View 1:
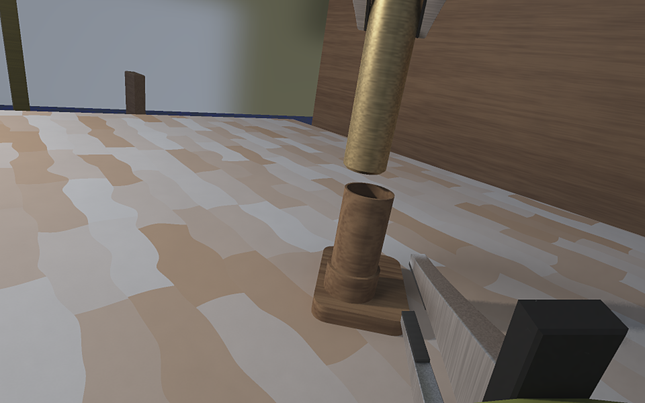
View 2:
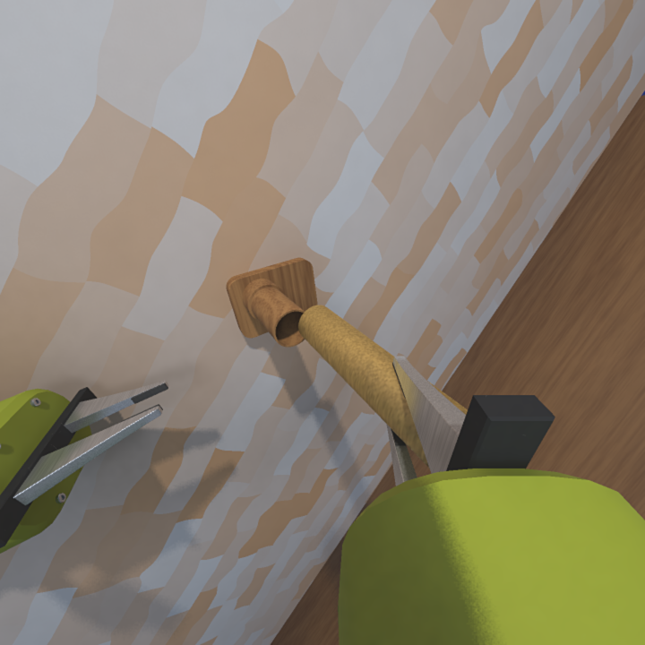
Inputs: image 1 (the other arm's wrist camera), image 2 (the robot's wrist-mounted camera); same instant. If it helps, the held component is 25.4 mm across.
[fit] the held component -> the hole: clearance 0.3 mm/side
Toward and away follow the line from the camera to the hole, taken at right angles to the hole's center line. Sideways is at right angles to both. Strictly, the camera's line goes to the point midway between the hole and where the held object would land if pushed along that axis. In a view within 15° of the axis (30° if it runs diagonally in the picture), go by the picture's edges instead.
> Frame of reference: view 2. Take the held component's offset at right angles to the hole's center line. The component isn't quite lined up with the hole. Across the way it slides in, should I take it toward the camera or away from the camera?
toward

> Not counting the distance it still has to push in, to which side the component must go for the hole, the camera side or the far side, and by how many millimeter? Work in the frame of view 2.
To the camera side, 2.5 mm.

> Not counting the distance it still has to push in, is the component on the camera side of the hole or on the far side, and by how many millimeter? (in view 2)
On the far side, 2.5 mm.

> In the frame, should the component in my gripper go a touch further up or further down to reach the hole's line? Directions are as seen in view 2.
down
